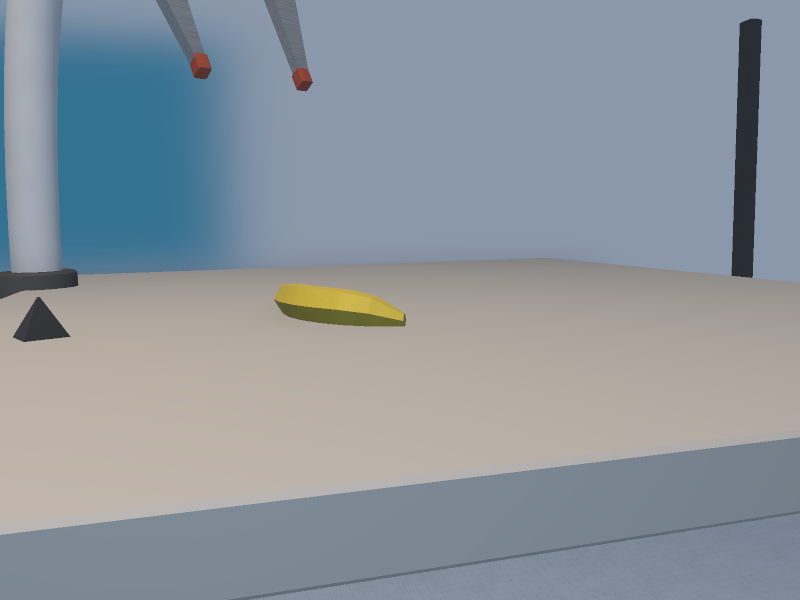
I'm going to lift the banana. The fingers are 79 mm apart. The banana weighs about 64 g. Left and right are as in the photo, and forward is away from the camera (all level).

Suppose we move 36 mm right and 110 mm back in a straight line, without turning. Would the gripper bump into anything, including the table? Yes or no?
No
